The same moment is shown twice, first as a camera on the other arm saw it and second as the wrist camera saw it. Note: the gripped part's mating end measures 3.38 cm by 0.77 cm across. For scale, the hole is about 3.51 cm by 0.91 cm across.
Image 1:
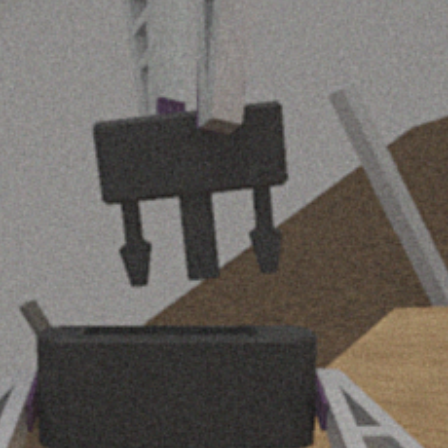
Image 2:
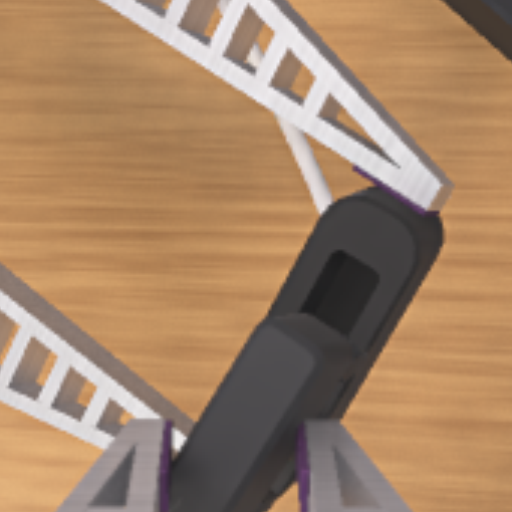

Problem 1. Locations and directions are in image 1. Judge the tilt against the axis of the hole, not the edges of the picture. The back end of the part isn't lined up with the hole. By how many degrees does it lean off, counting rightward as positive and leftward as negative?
-6°
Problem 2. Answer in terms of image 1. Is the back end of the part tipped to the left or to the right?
left
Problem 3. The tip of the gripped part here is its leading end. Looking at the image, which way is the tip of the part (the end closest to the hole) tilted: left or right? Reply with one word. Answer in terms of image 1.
right
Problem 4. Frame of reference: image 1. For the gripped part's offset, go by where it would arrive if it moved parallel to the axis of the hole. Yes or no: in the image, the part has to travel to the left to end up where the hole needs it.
Yes
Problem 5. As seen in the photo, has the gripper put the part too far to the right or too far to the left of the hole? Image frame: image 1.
It has put it too far to the right.
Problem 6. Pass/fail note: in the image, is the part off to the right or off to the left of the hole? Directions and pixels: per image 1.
Off to the right
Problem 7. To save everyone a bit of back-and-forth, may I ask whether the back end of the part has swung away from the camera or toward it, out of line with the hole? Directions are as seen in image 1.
Toward
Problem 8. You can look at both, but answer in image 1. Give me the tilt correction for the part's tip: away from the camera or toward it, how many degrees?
Toward the camera, 5°
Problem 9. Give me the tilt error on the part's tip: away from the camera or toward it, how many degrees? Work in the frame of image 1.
Away from the camera, 5°
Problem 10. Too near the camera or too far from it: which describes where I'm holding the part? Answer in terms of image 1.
Too far from it.
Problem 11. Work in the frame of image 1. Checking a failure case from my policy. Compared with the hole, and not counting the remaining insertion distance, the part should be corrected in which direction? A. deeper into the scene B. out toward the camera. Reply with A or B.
B
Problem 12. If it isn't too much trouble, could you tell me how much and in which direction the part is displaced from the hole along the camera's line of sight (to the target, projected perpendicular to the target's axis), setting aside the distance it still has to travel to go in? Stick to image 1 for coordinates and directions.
5.7 mm away from the camera
